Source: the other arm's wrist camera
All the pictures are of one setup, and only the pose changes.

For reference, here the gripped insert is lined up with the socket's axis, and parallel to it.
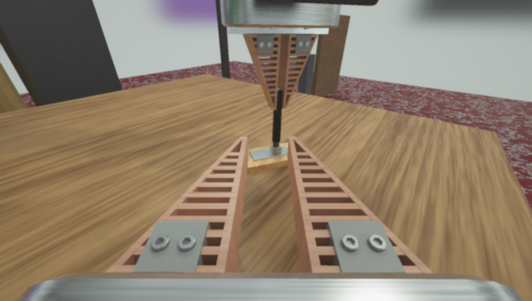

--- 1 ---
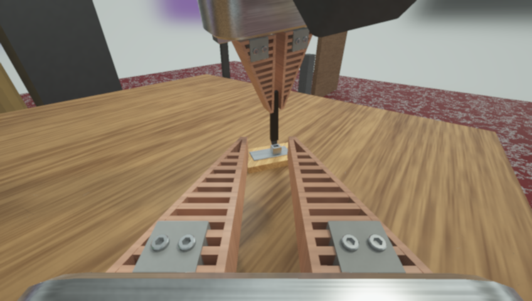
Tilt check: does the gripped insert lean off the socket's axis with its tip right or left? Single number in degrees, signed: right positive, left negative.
2
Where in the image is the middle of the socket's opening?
(275, 145)
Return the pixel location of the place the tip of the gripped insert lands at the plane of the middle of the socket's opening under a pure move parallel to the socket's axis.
(273, 148)
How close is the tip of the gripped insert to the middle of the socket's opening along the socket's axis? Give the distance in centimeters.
0.72 cm

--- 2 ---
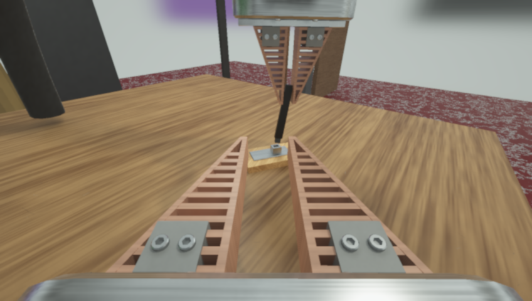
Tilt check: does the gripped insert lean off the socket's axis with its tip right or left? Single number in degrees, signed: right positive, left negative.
-8
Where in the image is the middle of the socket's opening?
(275, 145)
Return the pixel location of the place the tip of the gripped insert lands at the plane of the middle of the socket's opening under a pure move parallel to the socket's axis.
(276, 147)
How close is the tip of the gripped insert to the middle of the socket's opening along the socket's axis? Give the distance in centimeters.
0.73 cm
